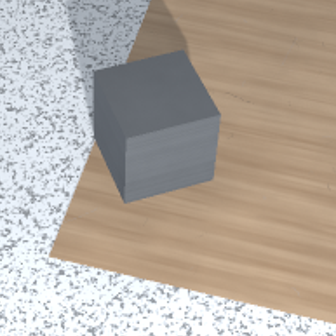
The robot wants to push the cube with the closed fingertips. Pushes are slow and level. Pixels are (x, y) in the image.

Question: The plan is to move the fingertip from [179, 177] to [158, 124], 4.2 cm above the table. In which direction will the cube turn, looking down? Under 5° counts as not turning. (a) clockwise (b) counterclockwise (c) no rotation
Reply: c
